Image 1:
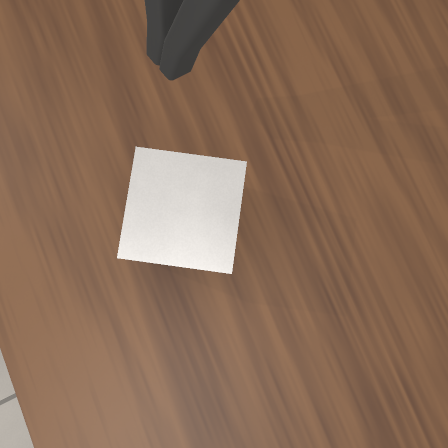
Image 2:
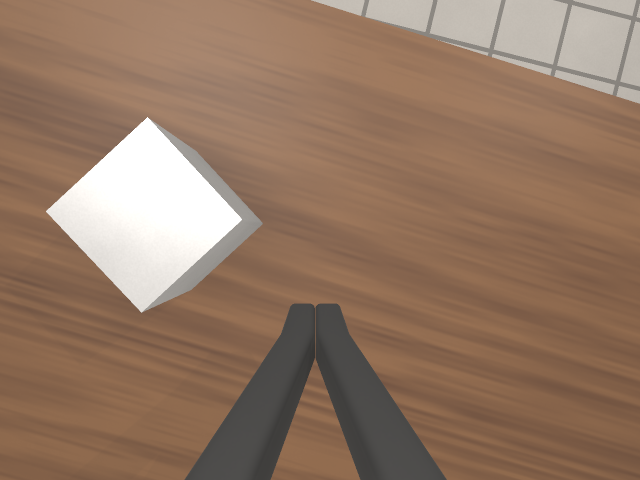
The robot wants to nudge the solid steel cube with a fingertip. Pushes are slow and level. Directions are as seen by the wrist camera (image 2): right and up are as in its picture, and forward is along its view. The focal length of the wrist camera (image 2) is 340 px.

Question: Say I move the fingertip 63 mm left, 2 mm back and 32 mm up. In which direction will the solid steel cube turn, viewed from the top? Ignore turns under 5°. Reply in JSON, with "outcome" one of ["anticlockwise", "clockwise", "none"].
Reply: {"outcome": "clockwise"}
